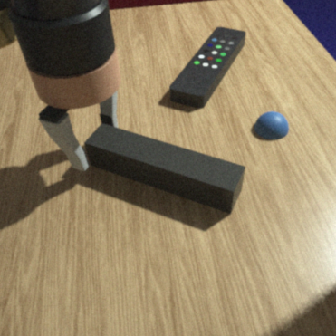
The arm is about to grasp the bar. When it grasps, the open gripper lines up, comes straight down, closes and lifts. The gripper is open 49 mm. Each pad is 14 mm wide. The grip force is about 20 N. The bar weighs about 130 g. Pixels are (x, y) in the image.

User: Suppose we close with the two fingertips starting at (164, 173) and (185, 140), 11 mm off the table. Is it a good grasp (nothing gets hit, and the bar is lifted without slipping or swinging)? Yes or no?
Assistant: No
